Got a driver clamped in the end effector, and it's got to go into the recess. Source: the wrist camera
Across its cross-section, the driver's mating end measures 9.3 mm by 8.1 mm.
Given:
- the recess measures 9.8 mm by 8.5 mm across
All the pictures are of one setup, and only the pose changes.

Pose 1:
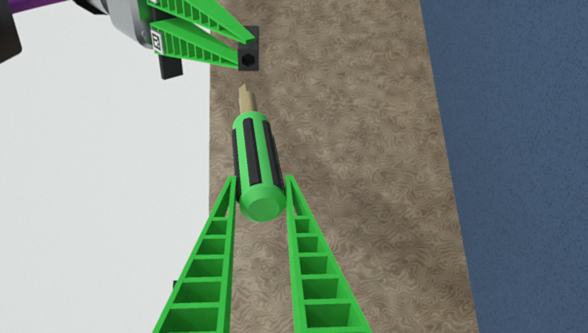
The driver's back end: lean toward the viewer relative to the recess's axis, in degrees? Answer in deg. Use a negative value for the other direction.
-1
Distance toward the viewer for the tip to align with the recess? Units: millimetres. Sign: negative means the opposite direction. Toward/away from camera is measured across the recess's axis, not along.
-2.1
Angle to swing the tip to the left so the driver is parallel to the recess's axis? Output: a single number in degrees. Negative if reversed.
-5
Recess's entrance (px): [248, 60]
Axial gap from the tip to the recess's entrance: 48.3 mm

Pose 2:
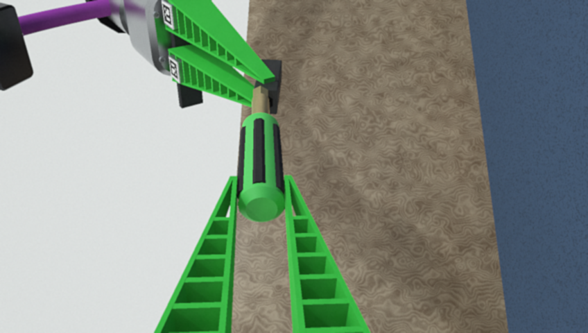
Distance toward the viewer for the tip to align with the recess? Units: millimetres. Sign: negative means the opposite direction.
-5.5
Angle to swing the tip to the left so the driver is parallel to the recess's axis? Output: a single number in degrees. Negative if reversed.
-6
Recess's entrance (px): [265, 102]
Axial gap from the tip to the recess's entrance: 0.9 mm

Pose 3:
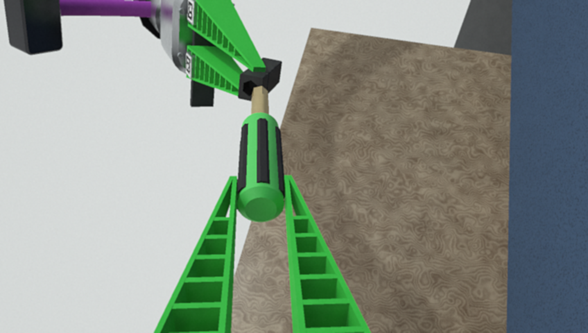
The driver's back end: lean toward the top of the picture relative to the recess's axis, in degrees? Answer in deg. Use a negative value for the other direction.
-10
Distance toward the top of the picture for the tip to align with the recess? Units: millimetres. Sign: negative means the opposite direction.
0.8
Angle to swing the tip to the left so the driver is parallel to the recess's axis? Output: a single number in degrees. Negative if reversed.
-16
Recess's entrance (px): [250, 88]
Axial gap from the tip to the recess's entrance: 5.0 mm

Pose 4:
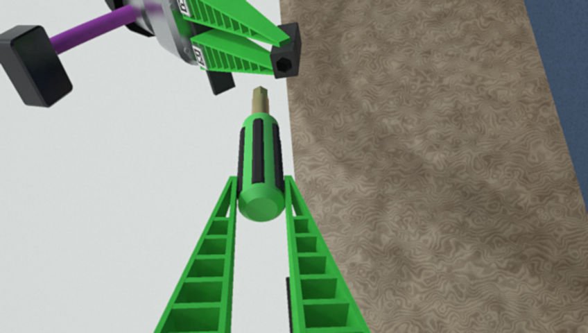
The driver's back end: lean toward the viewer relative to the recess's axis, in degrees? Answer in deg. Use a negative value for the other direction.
3
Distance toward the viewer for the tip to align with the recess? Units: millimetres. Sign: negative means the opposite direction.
16.4
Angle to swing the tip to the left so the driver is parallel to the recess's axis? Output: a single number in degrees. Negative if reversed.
-6
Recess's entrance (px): [284, 65]
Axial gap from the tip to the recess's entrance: 6.6 mm

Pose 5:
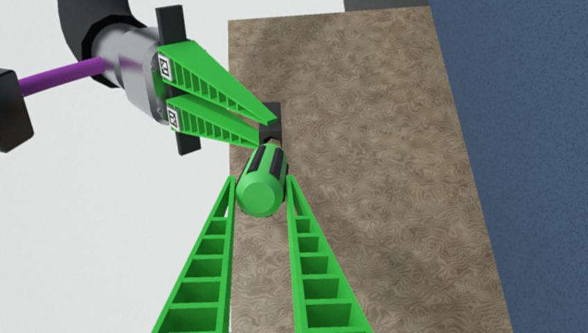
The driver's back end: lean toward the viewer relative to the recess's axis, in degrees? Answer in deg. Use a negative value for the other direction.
16
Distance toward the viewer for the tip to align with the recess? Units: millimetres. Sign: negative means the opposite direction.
0.9
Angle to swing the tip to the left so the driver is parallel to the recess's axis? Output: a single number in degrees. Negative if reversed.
4
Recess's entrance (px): [270, 142]
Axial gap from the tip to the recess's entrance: 2.1 mm
